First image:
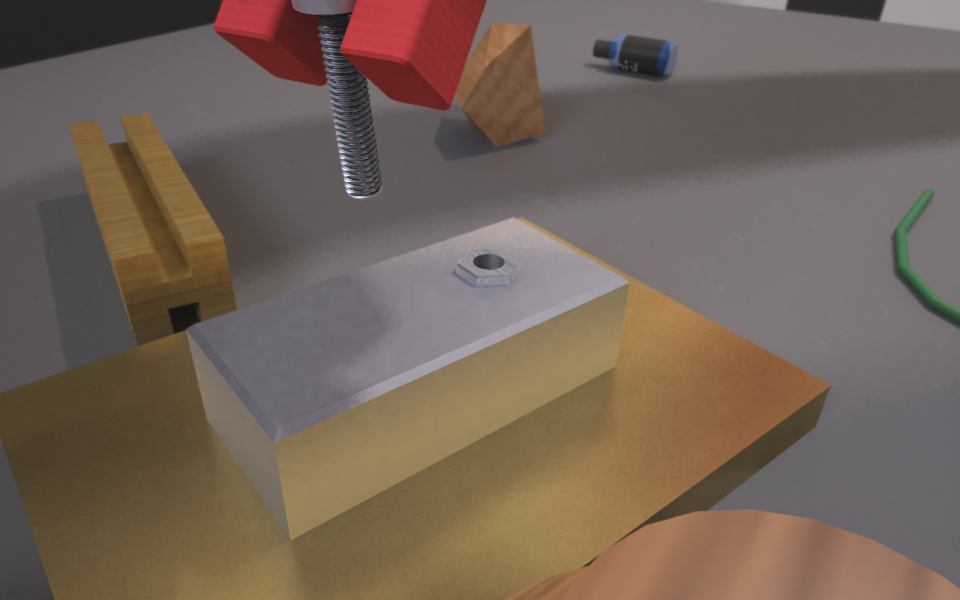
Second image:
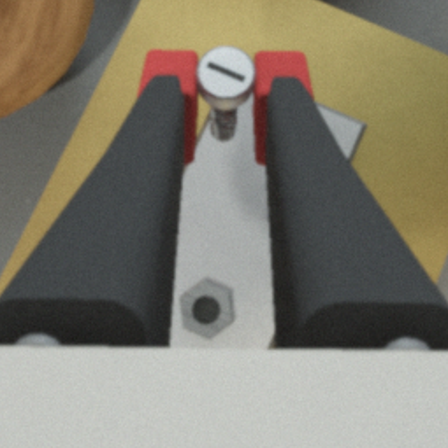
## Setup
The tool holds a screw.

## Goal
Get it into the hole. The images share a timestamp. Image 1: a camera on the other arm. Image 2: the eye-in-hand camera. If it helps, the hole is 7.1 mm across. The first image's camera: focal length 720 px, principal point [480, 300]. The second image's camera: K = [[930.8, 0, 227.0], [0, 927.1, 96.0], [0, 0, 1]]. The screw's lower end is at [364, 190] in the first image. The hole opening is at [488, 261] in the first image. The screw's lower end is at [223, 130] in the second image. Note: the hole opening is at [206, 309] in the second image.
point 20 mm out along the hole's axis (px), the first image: [492, 177]
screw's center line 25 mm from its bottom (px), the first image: [339, 32]
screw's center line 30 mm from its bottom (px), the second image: [225, 80]
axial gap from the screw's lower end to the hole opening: 31 mm
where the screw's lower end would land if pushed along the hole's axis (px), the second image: [223, 155]
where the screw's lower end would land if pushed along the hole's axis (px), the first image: [374, 345]
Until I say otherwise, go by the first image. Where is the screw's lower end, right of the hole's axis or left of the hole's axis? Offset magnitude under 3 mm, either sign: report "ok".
left
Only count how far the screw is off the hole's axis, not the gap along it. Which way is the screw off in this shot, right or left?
It's off to the left.
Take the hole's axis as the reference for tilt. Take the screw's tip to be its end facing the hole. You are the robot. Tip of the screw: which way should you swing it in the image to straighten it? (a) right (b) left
b
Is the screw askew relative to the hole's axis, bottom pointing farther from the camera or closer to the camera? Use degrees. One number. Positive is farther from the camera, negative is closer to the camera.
5.1
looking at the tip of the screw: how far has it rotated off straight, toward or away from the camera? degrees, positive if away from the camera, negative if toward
+5.1°
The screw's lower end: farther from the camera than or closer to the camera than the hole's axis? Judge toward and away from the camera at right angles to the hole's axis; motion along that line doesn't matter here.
closer
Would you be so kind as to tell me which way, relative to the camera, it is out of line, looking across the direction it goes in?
Toward the camera
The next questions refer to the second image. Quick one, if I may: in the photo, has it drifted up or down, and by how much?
Up, 39 mm
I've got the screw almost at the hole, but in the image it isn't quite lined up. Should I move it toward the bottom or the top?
bottom
